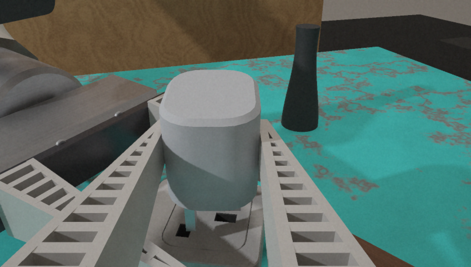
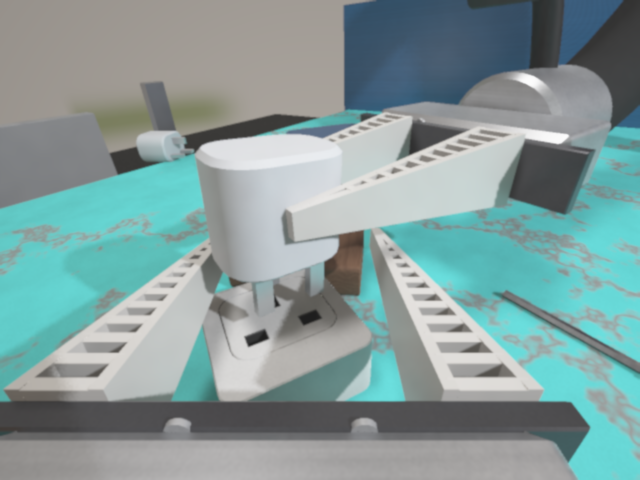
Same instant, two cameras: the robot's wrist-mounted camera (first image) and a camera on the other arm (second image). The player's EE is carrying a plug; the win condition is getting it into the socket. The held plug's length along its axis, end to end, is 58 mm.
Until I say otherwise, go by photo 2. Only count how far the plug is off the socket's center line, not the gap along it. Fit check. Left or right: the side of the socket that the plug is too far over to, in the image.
Right
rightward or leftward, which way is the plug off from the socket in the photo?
rightward
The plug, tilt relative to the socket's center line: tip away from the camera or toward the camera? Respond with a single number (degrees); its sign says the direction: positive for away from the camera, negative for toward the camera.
-2
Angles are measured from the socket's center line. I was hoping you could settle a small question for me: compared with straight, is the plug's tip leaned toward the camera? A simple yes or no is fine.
Yes
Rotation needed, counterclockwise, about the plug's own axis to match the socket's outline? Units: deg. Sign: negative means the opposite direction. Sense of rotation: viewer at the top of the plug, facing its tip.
-8
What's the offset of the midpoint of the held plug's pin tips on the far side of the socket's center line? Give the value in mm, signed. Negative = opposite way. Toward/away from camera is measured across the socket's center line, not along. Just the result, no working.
+4
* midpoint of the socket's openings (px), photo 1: [210, 216]
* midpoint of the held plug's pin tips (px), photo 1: [215, 208]
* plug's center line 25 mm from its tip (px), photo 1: [213, 163]
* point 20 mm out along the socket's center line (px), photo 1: [208, 181]
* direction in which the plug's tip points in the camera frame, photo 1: [0.00, 0.85, 0.52]
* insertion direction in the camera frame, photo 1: [0.00, 0.89, 0.46]
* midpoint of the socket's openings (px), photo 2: [276, 311]
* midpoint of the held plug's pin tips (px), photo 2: [279, 289]
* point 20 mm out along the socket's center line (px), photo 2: [269, 272]
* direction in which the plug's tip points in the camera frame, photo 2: [-0.01, 0.88, 0.47]
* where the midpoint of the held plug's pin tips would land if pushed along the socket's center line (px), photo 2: [281, 304]
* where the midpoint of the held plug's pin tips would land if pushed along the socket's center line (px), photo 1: [215, 222]
